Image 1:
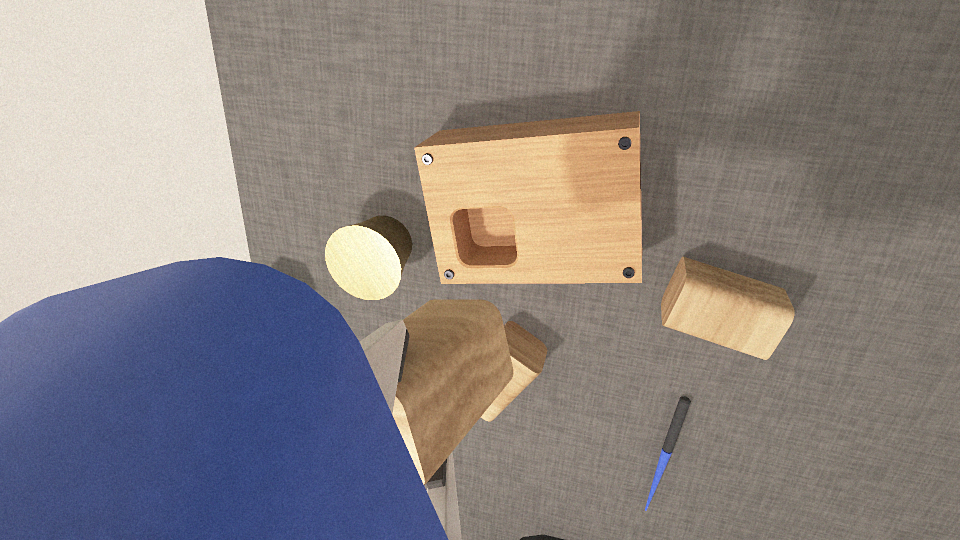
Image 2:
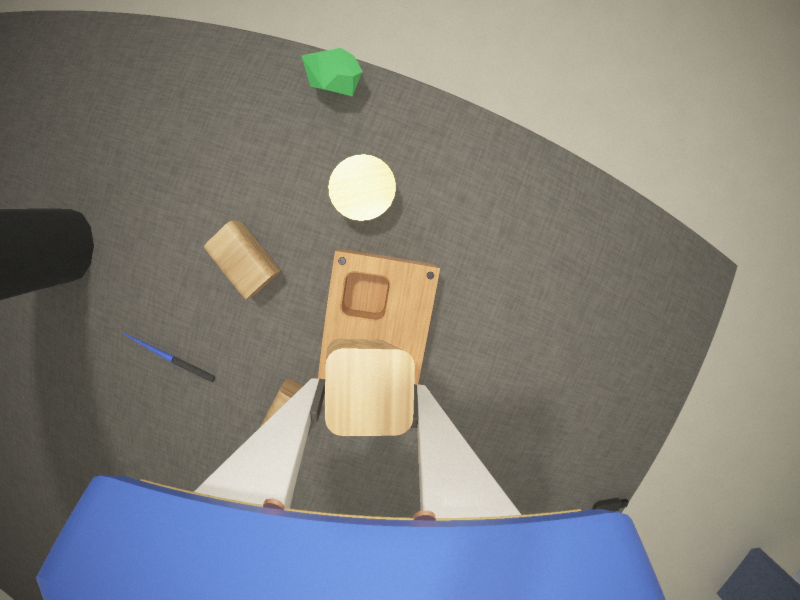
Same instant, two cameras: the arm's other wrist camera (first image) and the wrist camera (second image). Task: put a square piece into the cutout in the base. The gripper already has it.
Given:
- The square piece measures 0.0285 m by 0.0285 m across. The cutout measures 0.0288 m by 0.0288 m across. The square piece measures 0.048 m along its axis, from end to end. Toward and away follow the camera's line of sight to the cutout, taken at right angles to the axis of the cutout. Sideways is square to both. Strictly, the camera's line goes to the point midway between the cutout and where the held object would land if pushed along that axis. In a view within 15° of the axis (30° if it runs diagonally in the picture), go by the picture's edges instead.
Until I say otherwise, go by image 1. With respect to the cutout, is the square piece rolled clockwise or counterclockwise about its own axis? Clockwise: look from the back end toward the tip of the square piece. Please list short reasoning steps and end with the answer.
Across its tip, its midline runs from (457, 299) to (477, 381)
Matched to the cutout, that would run from (461, 299) to (472, 380)
So it's rolled about 7° counterclockwise
Answer: Counterclockwise

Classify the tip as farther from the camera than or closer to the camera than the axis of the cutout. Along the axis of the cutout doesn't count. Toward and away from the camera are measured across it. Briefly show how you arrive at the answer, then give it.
Tip at (467, 341), cutout at (484, 238)
Gap along the axis ≈ 87.7 mm
Pushed straight in, it lands at (522, 232)
Its miss has a component of 24.2 px closer to the camera
Scale that way ≈ 1.96 px/mm
Offset = 24.2 / 1.96 = 12.3 mm
Answer: Closer

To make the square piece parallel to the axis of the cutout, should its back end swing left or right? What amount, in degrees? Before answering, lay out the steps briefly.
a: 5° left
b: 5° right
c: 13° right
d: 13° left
Tip at (467, 341)
30 mm back along its center line: (410, 394)
If it were straight, that would be at (434, 405)
The difference has a component of 25.8 px left
At about 3.8 px/mm, that's 25.8 / 3.8 = 6.8 mm
Its back end leans asin(6.8 / 30) = 13° that way, so its tip points right
Answer: c
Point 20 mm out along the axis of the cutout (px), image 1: (472, 256)
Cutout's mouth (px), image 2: (365, 296)
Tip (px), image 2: (358, 371)
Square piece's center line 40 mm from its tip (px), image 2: (367, 388)
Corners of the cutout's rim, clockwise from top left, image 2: (346, 271), (391, 278), (383, 321), (340, 314)
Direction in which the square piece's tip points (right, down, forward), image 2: [-0.20, 0.03, 0.98]
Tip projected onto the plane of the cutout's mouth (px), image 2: (364, 324)
